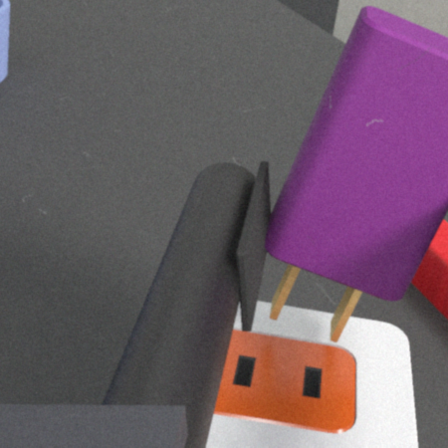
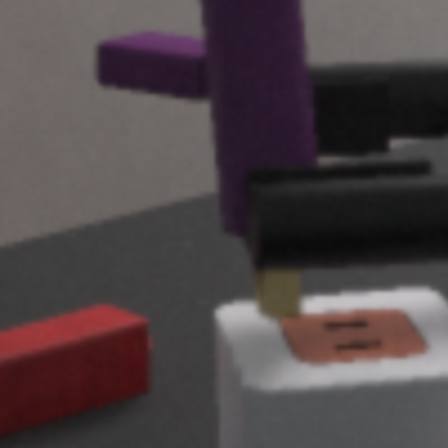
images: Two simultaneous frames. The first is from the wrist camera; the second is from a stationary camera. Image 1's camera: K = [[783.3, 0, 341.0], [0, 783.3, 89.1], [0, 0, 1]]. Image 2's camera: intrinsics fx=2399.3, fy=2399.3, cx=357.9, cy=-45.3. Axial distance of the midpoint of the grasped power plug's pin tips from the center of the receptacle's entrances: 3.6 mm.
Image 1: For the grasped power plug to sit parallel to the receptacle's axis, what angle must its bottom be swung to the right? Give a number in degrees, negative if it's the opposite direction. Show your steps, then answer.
Bottom at (303, 322)
50 mm back along its center line: (408, 102)
If it were straight, that would be at (350, 88)
The difference has a component of 60.6 px to the right
At about 5.62 px/mm, that's 60.6 / 5.62 = 10.8 mm
Its tail end leans asin(10.8 / 50) = 12° that way, so its bottom points to the left
So: 12
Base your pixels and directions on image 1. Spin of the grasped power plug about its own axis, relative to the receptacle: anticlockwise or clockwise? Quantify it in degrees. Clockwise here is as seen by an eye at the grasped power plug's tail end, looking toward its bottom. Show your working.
Across its bottom, its midline runs from (270, 309) to (336, 334)
Matched to the receptacle, that would run from (270, 309) to (336, 334)
So it's rolled about 0°
So: 0°
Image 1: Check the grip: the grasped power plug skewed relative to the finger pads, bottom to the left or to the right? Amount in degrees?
24° left
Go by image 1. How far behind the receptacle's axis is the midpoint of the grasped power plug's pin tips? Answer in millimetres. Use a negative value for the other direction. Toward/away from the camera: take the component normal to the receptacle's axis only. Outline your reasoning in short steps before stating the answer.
Image 1: bottom at (303, 322), receptacle at (278, 376)
Image 2: bottom at (280, 315), receptacle at (352, 335)
Let g be the gap along the axis, d the offset away from image 1's camera, and s the offset to the right in image 1
s ≈ 2.7 mm
In image 1 it looks 10.7 mm out along the axis: 0.76 g + 0.65 d - 0.01 s = 10.7
In image 2 it looks -12.6 mm across the axis (right is positive): -0.99 d - 0.12 s = -12.6
Solving: g = 3.5 mm, d = 12.4 mm
So: 12.4
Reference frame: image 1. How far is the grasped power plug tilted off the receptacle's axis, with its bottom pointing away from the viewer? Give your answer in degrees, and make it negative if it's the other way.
-2
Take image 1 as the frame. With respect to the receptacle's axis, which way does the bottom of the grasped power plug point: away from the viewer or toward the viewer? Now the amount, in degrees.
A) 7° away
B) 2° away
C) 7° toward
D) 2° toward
D
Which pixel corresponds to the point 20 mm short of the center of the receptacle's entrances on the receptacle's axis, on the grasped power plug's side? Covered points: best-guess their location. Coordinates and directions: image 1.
(296, 285)
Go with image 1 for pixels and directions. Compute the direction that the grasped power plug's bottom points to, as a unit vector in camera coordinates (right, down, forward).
[-0.39, 0.87, 0.29]
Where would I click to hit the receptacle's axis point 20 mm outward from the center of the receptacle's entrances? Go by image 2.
(348, 225)
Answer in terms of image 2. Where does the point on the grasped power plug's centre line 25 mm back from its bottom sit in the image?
(266, 174)
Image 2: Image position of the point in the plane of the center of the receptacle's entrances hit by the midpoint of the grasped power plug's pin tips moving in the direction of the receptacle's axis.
(281, 335)
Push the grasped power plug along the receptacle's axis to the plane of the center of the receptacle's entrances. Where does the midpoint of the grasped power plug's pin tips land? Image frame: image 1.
(300, 337)
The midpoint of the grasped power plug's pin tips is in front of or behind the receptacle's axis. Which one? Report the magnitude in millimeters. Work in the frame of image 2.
1.4 mm behind
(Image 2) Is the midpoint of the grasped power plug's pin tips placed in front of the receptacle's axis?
no
